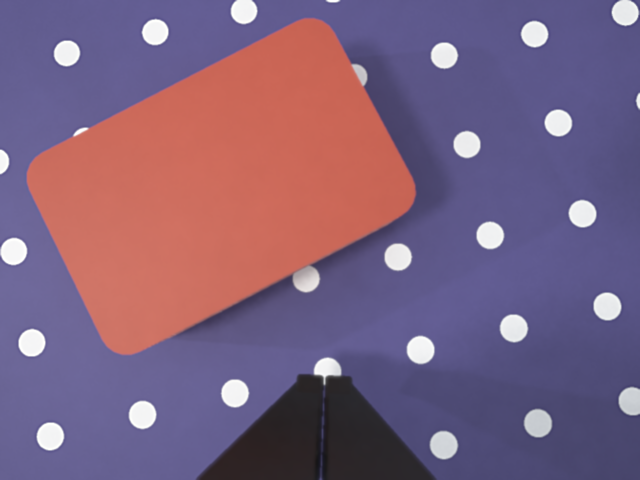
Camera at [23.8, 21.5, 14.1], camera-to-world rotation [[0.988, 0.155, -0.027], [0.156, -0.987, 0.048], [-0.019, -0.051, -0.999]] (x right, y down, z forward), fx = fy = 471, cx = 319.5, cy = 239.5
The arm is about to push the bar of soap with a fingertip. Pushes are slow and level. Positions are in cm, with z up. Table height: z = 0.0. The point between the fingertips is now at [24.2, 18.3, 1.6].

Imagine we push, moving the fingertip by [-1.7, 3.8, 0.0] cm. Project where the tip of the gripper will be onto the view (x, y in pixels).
[282, 231]

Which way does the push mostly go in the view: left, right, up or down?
up

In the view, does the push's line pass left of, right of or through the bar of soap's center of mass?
Right of it

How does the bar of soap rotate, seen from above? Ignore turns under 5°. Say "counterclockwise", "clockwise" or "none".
counterclockwise
